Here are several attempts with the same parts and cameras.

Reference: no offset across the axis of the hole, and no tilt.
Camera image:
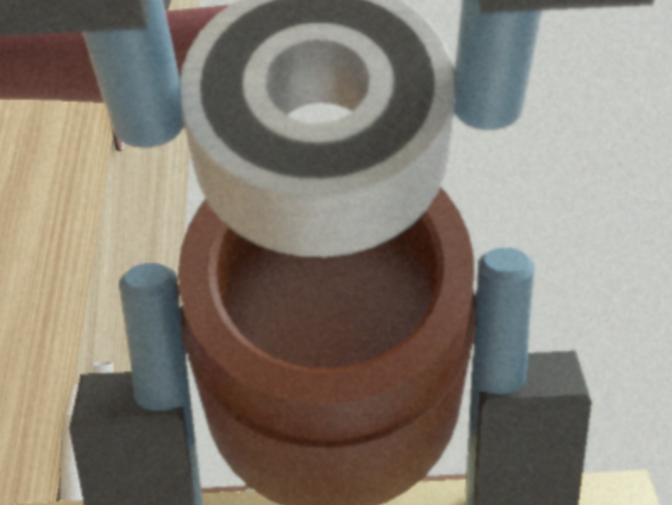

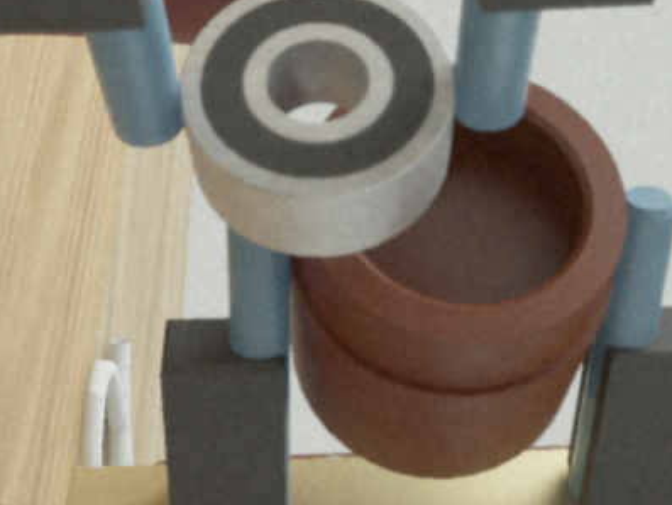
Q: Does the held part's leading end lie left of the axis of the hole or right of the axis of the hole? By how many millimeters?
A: 21.3 mm left

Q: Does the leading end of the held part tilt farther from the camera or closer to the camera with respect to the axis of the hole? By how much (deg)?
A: 1° farther
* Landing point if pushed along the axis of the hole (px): (319, 186)
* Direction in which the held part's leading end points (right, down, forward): [0.00, 0.59, 0.81]

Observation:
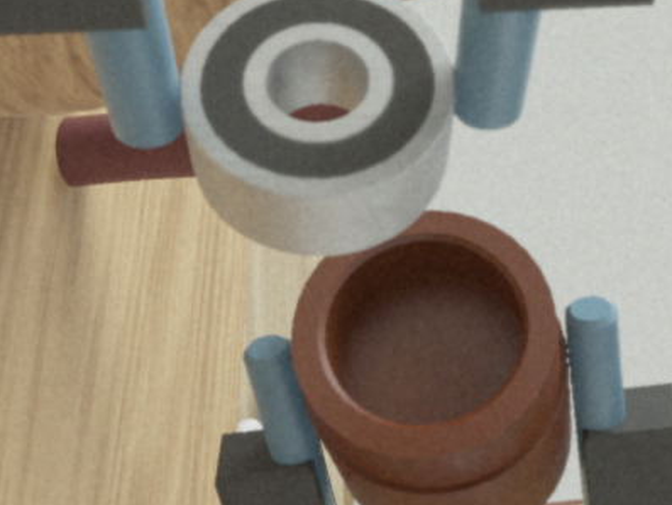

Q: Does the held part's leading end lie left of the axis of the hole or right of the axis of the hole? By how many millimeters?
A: 6.3 mm left
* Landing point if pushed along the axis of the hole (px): (386, 328)
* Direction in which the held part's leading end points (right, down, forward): [0.00, 0.59, 0.81]

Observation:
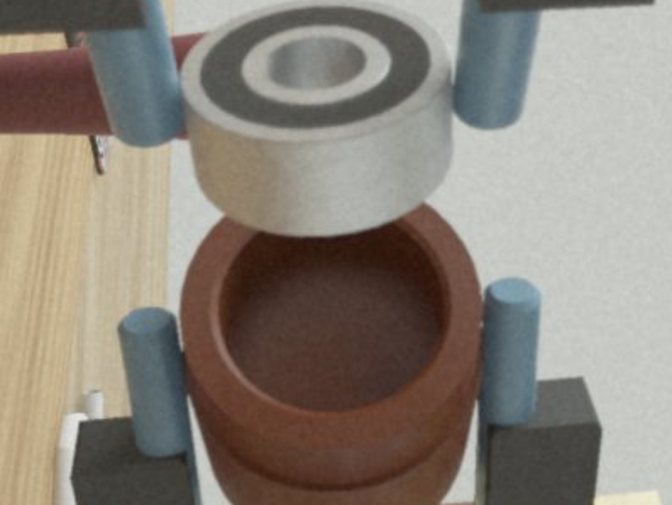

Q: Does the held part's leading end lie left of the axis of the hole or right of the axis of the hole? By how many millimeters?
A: 0.1 mm left

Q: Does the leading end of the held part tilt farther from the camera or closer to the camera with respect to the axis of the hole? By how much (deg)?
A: 20° closer
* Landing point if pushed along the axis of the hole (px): (329, 270)
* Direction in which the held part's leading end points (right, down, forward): [0.05, 0.82, 0.56]

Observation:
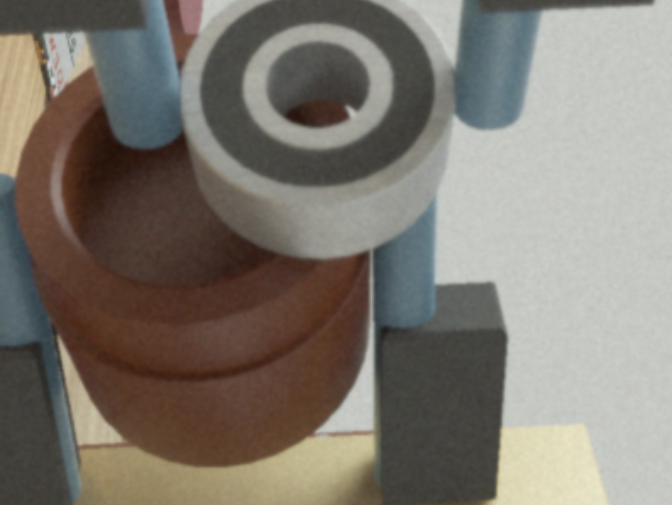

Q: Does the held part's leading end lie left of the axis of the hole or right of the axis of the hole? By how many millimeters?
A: 18.6 mm right

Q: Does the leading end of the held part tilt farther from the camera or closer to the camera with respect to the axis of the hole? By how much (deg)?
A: 4° farther
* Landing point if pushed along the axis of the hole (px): (321, 153)
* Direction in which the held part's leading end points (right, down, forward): [-0.01, 0.53, 0.85]

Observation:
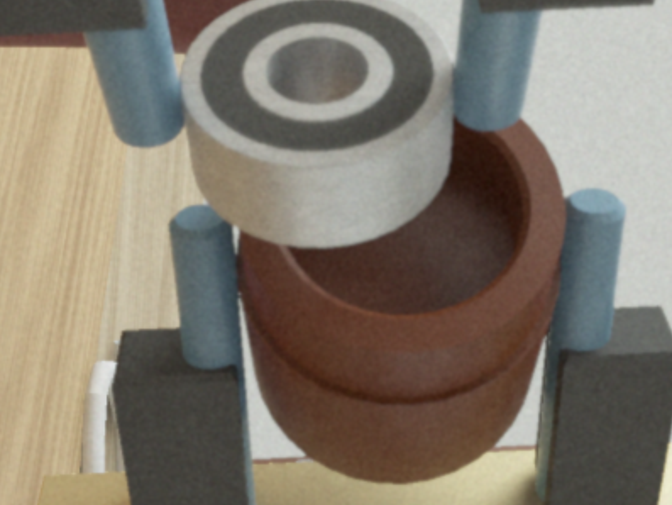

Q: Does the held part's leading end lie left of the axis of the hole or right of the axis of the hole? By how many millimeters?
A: 11.5 mm left

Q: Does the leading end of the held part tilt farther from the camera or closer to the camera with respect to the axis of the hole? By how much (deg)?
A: 11° closer
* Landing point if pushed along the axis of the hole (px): (323, 197)
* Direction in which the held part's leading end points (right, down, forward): [0.01, 0.73, 0.68]

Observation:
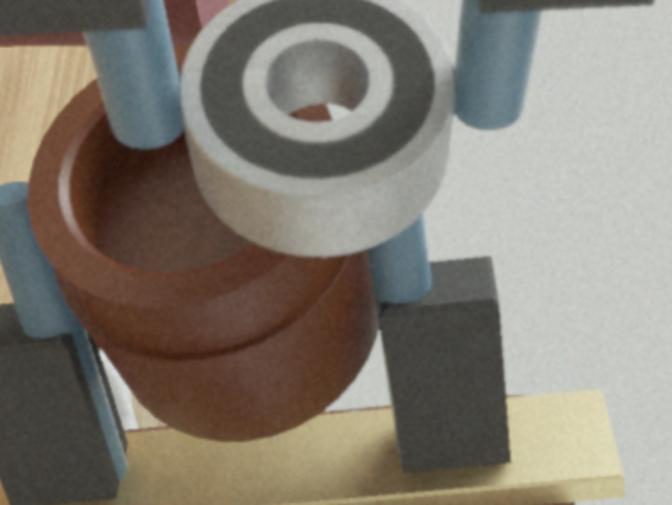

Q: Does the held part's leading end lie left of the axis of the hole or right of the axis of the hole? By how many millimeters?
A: 20.1 mm right
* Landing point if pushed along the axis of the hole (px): (333, 191)
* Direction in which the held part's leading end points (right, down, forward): [0.00, 0.59, 0.81]

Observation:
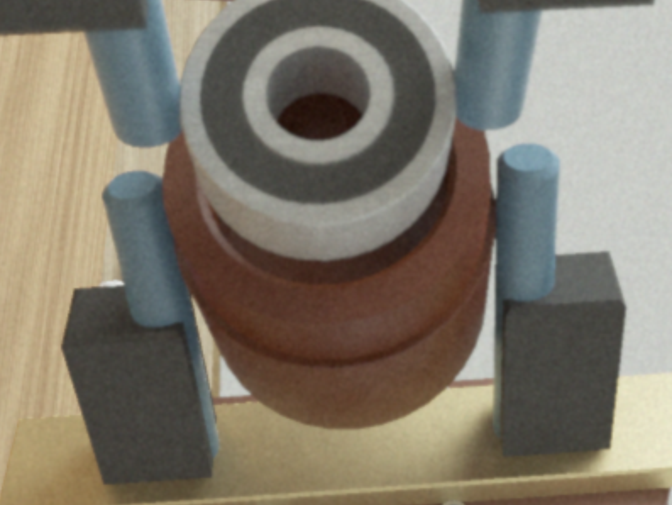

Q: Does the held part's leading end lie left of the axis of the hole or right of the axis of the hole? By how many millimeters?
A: 0.0 mm

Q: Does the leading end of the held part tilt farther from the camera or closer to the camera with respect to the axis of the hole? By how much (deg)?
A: 6° farther
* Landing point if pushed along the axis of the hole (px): (326, 167)
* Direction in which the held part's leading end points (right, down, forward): [-0.01, 0.41, 0.91]
